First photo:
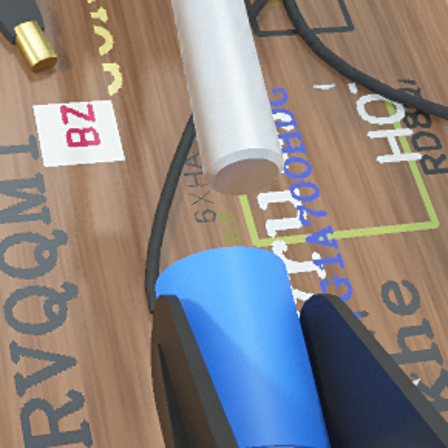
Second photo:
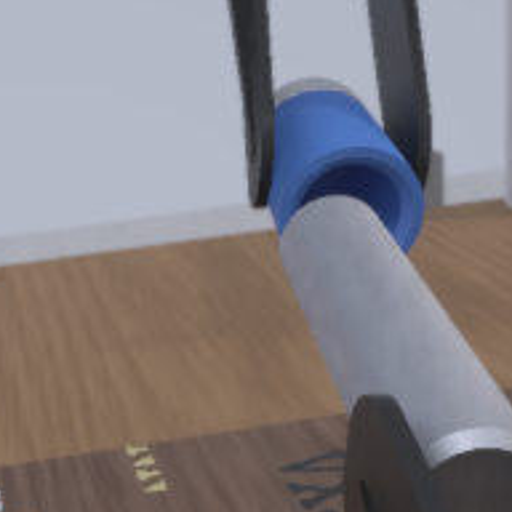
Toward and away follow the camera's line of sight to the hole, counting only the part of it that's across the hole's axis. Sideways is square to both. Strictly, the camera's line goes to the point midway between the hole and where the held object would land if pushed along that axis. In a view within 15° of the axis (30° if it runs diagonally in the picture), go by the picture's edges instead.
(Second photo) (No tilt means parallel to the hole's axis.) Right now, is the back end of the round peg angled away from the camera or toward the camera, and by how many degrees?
Toward the camera, 2 degrees
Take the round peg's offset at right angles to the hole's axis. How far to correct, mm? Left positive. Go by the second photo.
-4.5 mm
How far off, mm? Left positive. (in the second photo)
4.5 mm
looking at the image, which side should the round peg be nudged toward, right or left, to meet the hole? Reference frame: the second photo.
right
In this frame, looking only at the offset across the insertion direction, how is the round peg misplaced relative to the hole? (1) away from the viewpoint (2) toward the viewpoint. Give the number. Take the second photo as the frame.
2
